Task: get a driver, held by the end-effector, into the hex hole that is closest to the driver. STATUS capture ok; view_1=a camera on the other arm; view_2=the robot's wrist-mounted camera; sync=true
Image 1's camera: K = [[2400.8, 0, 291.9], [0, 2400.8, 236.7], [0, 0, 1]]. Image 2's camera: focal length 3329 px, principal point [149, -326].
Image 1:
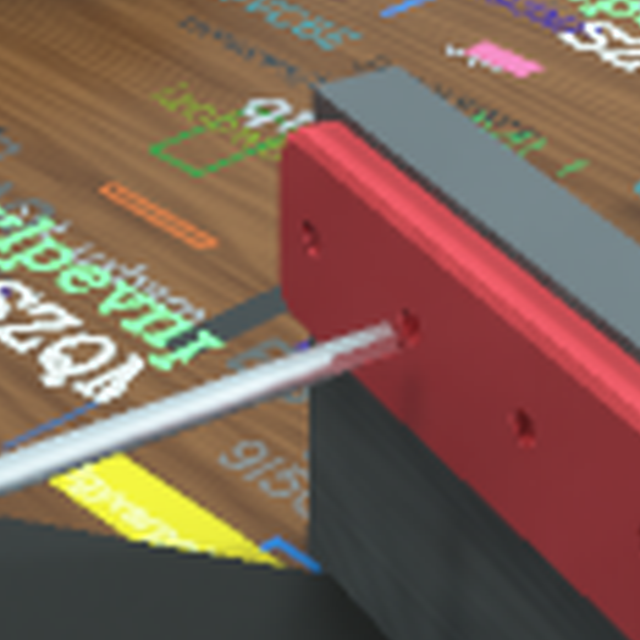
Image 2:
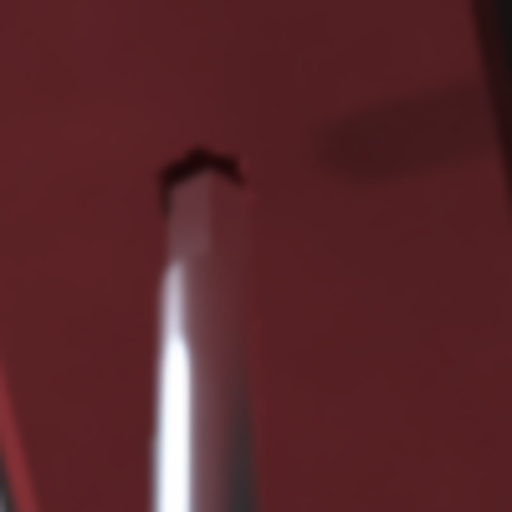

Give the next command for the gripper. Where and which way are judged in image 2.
Swing the driver's back end 2.8 degrees away from the viewer, pivoting on its tip. Turn it 12.3 degrees anticlockwise, as seen from its back end. Then slide it straight in.
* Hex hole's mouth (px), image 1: [411, 328]
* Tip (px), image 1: [391, 338]
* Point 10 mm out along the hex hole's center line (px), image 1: [342, 348]
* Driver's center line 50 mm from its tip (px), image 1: [35, 464]
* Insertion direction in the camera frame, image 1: [0.87, -0.24, 0.43]
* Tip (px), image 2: [209, 209]
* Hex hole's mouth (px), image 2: [204, 189]
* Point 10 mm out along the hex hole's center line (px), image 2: [203, 282]
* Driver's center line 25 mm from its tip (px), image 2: [209, 446]
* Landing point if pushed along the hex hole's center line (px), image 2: [209, 181]
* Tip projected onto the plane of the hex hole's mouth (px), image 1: [412, 331]
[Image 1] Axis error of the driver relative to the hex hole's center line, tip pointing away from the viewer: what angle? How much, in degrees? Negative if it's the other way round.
1.7
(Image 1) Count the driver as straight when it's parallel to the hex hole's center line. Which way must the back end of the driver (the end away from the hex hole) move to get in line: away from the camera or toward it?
Away from the camera
